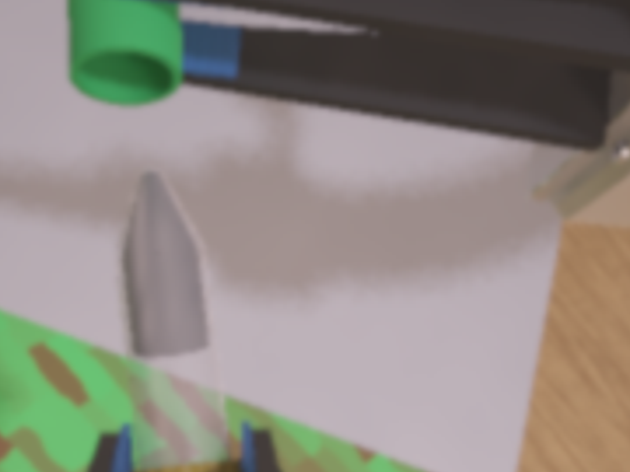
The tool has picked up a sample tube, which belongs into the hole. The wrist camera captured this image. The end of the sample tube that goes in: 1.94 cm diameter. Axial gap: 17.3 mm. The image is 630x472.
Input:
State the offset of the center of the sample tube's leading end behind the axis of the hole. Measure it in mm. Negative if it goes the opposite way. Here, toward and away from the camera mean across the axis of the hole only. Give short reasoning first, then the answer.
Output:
Tip at [149, 171], hole at [125, 78]
Gap along the axis ≈ 17.3 mm
Pushed straight in, it lands at [148, 93]
Its miss has a component of 13.7 px away from the viewer
Scale that way ≈ 2.42 px/mm
Offset = 13.7 / 2.42 = 5.7 mm
Final answer: 5.7
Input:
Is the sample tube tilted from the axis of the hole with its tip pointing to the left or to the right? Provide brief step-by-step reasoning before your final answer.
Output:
Tip at [149, 171]
50 mm back along its center line: [177, 401]
If it were straight, that would be at [153, 402]
The difference has a component of 23.9 px to the right
At about 4.71 px/mm, that's 23.9 / 4.71 = 5.1 mm
Its tail end leans asin(5.1 / 50) = 6° that way, so its tip points to the left
Final answer: Left
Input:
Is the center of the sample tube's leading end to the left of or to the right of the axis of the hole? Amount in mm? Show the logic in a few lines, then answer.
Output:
Tip at [149, 171], hole at [125, 78]
Gap along the axis ≈ 17.3 mm
Pushed straight in, it lands at [148, 93]
Its miss has a component of 22.6 px to the right
Scale that way ≈ 4.74 px/mm
Offset = 22.6 / 4.74 = 4.8 mm
Final answer: 4.8 mm right
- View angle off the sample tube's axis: 67°
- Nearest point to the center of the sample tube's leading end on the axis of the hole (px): [126, 160]
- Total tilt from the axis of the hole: 6°
